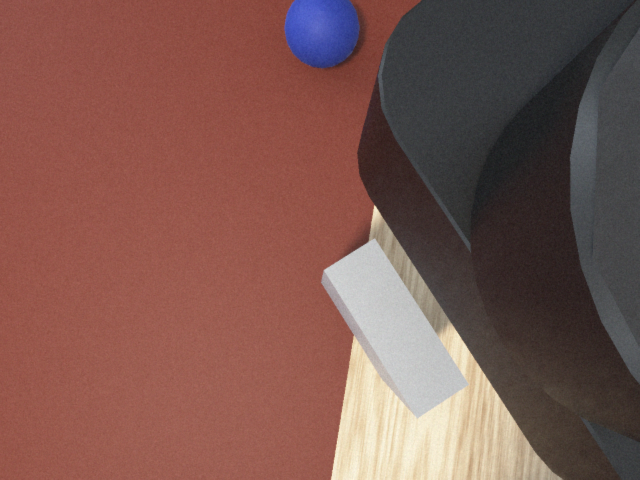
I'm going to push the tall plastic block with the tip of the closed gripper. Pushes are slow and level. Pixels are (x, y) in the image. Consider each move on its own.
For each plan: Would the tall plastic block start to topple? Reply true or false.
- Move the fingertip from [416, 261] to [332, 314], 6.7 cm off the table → true
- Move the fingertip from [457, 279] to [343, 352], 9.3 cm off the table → true
